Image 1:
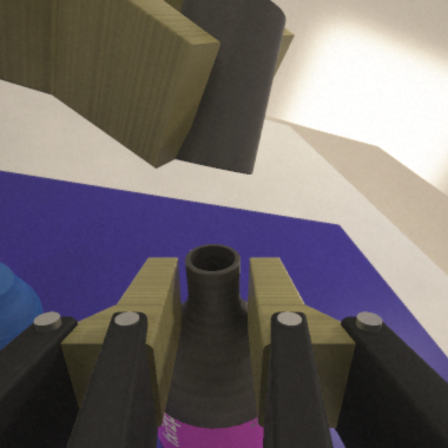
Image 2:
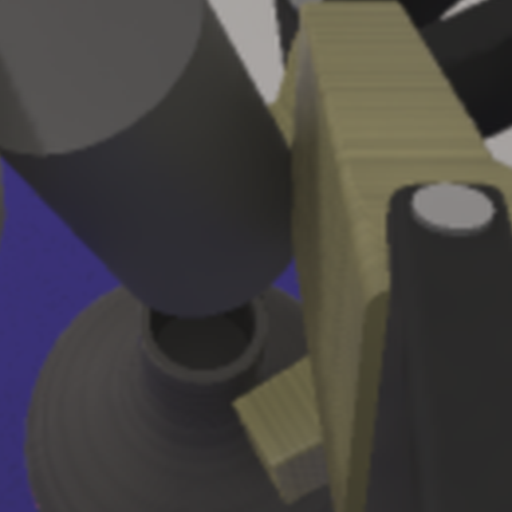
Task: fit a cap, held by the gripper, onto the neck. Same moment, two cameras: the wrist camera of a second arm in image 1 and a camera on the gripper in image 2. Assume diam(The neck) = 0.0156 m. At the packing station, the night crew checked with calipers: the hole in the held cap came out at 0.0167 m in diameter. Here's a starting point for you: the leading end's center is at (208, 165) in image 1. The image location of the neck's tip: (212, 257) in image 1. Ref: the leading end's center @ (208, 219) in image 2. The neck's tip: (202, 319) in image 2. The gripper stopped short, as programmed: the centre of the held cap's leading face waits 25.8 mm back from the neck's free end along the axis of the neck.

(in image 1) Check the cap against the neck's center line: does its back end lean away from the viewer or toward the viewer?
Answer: away
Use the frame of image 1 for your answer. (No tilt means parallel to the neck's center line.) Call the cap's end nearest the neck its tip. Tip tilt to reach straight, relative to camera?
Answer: 17° away from the camera.
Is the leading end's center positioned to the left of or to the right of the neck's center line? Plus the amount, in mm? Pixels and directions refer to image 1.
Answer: 0 mm
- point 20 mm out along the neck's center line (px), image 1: (210, 189)
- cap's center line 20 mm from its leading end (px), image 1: (225, 68)
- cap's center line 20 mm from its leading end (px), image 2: (128, 110)
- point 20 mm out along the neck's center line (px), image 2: (206, 242)
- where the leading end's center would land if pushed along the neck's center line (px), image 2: (203, 322)
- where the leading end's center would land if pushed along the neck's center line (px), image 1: (211, 257)
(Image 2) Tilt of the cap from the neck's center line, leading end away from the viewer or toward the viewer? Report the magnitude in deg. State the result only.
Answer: 1° toward
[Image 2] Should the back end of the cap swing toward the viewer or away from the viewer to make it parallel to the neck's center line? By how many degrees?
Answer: 1° toward
